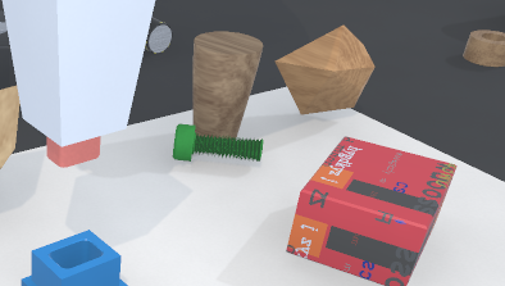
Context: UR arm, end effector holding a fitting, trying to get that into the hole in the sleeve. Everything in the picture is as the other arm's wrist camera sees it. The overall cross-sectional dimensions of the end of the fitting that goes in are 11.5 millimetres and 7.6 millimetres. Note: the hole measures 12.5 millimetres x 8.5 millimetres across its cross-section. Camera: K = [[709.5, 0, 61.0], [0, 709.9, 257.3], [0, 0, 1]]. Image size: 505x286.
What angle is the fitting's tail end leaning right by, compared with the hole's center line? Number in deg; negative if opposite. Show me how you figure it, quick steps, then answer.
Tip at (73, 156)
30 mm back along its center line: (75, 30)
If it were straight, that would be at (75, 30)
The difference has a component of 0.1 px left
At about 4.7 px/mm, that's 0.1 / 4.7 = 0.0 mm
Its tail end leans asin(0.0 / 30) = 0° that way
So: 0
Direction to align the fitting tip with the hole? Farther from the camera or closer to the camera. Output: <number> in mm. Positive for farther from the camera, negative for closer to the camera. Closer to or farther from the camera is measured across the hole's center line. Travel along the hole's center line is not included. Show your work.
Tip at (73, 156), hole at (76, 253)
Gap along the axis ≈ 25.1 mm
Pushed straight in, it lands at (71, 243)
Its miss has a component of 9.7 px farther from the camera
Scale that way ≈ 2.26 px/mm
Offset = 9.7 / 2.26 = 4.3 mm
So: -4.3
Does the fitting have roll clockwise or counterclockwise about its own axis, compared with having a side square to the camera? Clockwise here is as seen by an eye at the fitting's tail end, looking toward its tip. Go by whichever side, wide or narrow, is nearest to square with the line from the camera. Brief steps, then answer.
Across its tip, its midline runs from (53, 162) to (92, 151)
Square to the camera, that would run from (50, 156) to (96, 157)
So it's rolled about 34° counterclockwise
So: Counterclockwise
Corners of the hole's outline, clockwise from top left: (46, 252), (86, 237), (105, 253), (64, 269)
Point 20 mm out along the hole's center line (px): (77, 184)
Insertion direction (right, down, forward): [-0.01, 0.81, 0.59]
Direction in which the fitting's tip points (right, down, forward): [-0.01, 0.81, 0.58]
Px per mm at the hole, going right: 3.9
